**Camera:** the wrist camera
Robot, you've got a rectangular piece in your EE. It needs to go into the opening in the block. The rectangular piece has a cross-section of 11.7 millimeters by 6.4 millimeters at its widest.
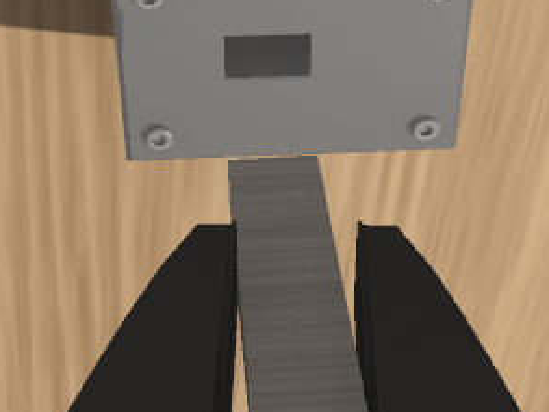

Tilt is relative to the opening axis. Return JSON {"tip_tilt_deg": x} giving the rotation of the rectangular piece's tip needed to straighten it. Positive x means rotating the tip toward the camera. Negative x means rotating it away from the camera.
{"tip_tilt_deg": 5}
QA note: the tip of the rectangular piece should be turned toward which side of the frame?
Right
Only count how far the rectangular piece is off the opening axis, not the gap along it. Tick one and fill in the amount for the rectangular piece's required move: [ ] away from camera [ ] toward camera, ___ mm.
Away from camera, 0.7 mm
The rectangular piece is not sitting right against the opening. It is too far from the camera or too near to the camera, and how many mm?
Too near to the camera, by 0.7 mm.
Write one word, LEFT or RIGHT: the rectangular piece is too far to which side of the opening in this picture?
LEFT
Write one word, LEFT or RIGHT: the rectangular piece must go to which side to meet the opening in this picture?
RIGHT
